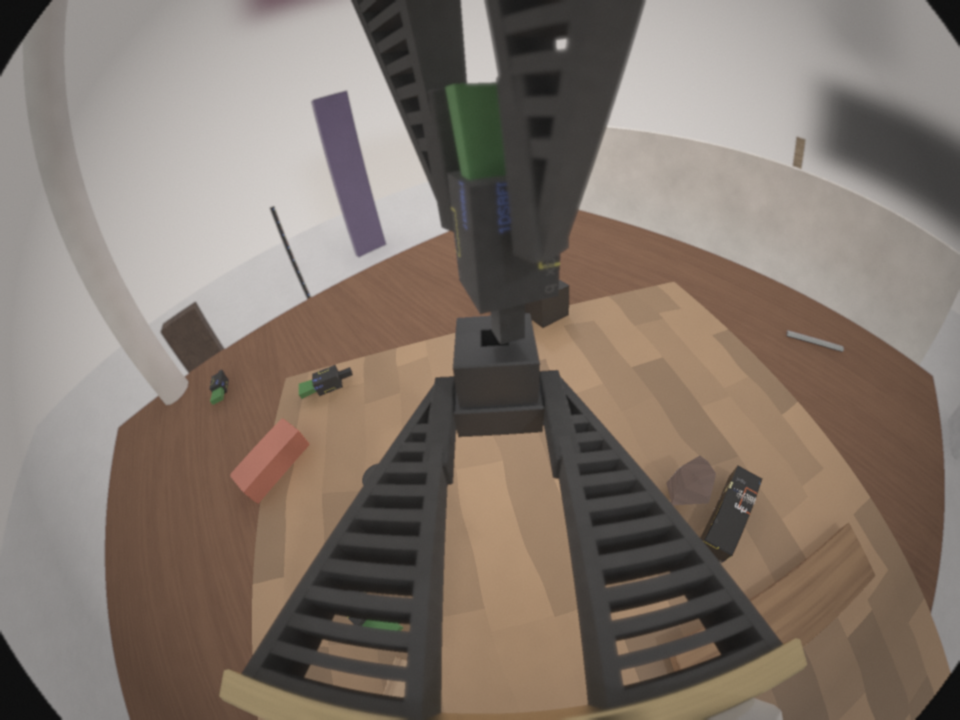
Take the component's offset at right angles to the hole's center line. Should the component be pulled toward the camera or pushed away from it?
pushed

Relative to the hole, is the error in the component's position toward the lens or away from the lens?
Toward the lens

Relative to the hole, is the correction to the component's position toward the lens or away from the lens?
Away from the lens

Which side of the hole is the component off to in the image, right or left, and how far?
Right, 3.1 mm

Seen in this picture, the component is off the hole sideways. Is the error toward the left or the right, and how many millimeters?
Toward the right, 3.1 mm

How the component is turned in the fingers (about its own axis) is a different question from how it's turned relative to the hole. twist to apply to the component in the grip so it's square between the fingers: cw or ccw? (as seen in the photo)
ccw

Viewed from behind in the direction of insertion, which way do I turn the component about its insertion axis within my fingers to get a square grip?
Anticlockwise

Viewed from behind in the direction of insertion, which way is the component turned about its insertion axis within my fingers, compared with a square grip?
Clockwise

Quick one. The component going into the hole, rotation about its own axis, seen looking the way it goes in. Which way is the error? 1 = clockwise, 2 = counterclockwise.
2

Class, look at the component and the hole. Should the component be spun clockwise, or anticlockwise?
clockwise

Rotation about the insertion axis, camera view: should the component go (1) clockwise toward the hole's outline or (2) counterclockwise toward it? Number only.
1
